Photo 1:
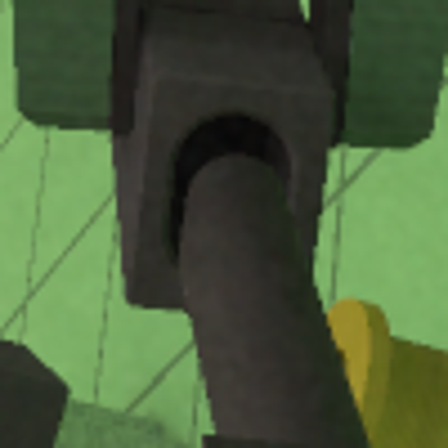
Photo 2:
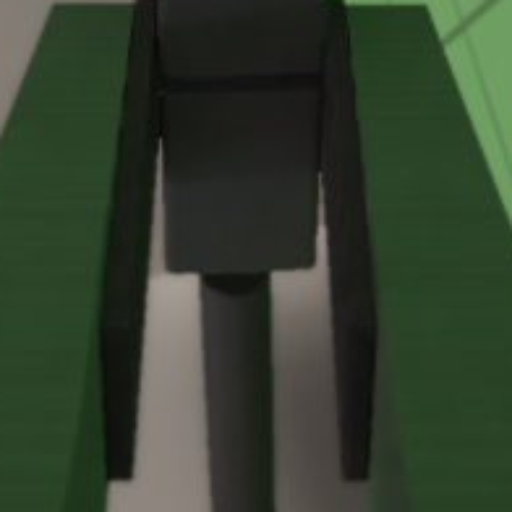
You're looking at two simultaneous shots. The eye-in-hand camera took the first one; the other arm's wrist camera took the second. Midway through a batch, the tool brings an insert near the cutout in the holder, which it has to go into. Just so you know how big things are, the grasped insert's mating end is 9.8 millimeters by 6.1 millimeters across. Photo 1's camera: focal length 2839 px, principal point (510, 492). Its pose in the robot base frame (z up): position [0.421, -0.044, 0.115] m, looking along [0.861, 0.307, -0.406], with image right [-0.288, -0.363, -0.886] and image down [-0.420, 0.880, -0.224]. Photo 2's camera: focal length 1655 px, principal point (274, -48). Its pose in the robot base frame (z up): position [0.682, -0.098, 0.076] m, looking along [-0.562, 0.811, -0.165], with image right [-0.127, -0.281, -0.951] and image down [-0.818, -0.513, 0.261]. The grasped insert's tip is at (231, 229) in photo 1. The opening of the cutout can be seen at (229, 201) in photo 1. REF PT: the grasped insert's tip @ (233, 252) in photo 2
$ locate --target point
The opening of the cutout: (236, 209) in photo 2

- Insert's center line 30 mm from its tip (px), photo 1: (282, 415)
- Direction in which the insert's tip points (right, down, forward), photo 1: [-0.18, -0.41, 0.90]
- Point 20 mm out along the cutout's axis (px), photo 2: (235, 383)
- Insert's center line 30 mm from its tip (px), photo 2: (241, 487)
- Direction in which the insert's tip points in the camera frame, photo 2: [-0.01, -0.83, -0.55]
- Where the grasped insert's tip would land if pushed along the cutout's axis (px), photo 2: (233, 206)
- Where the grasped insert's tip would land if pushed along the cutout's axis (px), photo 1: (226, 206)
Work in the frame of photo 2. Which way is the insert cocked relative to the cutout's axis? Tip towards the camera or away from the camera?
Towards
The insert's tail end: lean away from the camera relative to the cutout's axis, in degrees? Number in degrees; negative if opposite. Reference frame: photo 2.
2
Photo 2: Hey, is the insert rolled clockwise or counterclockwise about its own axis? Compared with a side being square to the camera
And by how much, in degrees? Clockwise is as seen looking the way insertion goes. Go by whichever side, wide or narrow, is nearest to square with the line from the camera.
Clockwise, 3°
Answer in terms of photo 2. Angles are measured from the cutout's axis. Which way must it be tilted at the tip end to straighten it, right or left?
right
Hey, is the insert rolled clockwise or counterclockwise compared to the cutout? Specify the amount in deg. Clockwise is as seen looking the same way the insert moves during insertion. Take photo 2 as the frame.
Clockwise, 1°
